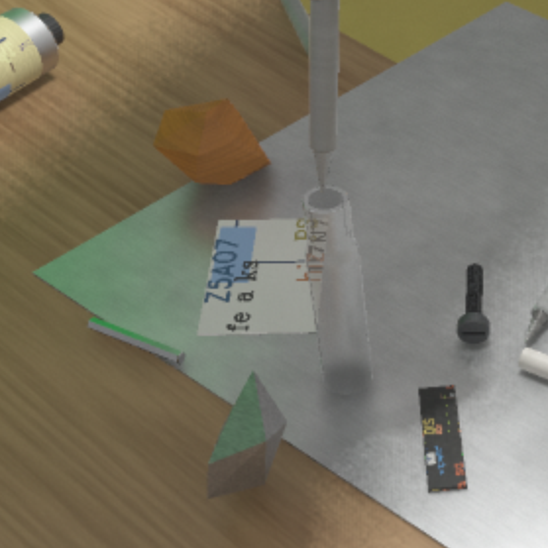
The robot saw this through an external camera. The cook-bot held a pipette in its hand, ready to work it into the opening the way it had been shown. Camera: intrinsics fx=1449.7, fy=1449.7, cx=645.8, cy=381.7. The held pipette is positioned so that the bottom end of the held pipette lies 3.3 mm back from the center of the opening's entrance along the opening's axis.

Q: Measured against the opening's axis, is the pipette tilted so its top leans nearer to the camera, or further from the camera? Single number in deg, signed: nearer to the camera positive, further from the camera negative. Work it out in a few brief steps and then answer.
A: Tip at (322, 192)
50 mm back along its center line: (323, 73)
If it were straight, that would be at (309, 85)
The difference has a component of 14.8 px further from the camera
At about 1.43 px/mm, that's 14.8 / 1.43 = 10.3 mm
Its top leans asin(10.3 / 50) = 12° that way, so its tip points nearer to the camera
Answer: -12

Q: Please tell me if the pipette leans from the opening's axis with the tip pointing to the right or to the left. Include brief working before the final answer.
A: Tip at (322, 192)
50 mm back along its center line: (323, 73)
If it were straight, that would be at (309, 85)
The difference has a component of 16.4 px to the right
At about 2.68 px/mm, that's 16.4 / 2.68 = 6.1 mm
Its top leans asin(6.1 / 50) = 7° that way, so its tip points to the left
Answer: Left

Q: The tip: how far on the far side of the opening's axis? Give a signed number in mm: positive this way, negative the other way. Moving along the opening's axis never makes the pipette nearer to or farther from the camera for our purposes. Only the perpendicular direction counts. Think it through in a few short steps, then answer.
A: Tip at (322, 192), opening at (325, 198)
Gap along the axis ≈ 3.3 mm
Pushed straight in, it lands at (323, 199)
Its miss has a component of 0.4 px nearer to the camera
Scale that way ≈ 1.49 px/mm
Offset = 0.4 / 1.49 = 0.3 mm
Answer: -0.3

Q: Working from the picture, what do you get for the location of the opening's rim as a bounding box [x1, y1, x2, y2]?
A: [308, 188, 342, 209]

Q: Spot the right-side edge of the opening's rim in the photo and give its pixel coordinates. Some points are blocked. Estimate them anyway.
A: (342, 197)

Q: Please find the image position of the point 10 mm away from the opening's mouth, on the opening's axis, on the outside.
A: (322, 178)

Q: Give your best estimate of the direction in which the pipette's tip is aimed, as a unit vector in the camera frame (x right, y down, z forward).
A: [-0.12, 0.86, 0.50]

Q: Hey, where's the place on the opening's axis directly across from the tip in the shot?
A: (324, 192)
